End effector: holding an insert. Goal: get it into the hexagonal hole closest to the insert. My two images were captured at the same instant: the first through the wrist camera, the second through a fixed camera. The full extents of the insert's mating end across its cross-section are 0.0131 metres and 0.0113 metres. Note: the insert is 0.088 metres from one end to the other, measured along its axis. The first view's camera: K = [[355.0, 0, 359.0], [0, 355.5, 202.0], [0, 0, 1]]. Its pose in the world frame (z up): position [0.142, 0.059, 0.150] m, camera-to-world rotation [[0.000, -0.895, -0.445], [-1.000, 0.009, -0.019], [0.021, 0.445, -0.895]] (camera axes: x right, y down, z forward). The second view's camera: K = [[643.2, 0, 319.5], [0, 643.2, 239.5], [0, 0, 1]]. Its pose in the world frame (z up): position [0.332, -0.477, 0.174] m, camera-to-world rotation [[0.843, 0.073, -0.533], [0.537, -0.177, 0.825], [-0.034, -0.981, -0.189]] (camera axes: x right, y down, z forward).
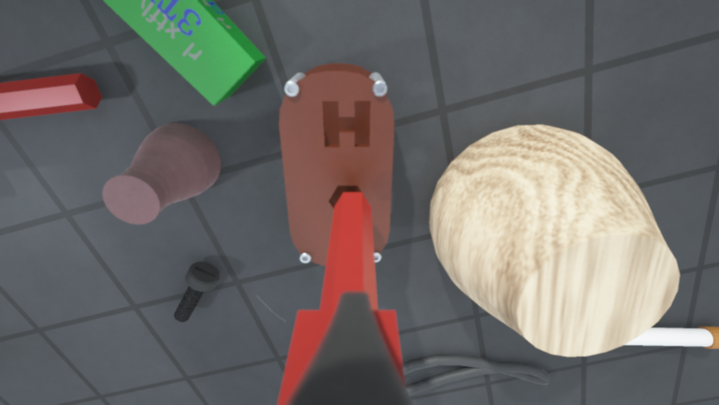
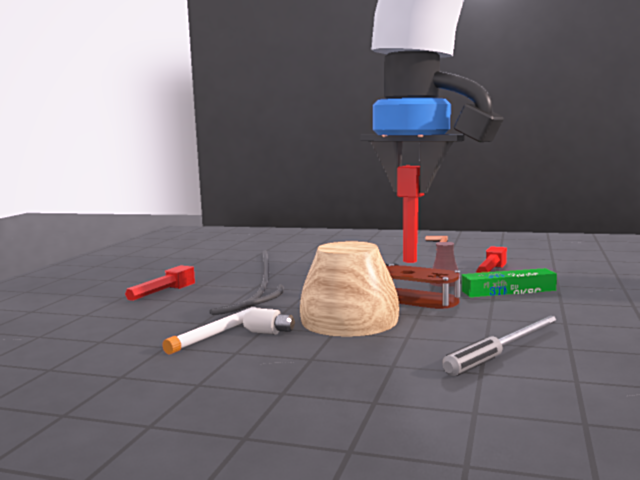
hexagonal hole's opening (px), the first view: (348, 201)
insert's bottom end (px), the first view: (352, 206)
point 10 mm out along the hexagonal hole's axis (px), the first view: (347, 213)
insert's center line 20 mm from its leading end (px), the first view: (351, 235)
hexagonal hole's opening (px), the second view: (407, 272)
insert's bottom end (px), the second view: (409, 261)
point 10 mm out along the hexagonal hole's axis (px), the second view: (407, 261)
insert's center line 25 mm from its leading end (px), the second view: (410, 235)
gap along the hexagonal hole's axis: 11 mm
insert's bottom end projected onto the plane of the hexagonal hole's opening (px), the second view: (410, 273)
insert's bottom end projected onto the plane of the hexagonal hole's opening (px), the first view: (352, 193)
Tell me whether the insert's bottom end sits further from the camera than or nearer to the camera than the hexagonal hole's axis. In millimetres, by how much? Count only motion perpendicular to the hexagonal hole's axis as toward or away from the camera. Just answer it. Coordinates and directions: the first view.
3 mm nearer
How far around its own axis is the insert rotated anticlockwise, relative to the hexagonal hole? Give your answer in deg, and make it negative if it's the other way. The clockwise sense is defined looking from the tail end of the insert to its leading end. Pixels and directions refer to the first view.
0.0
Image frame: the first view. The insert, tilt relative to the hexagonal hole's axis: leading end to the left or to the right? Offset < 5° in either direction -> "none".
none
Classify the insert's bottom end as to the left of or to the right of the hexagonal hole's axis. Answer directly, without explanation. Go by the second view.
right
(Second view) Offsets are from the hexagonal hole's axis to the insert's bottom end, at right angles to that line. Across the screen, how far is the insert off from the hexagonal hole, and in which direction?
2 mm to the right
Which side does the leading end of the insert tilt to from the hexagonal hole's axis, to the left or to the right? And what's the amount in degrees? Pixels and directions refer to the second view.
1.2° left
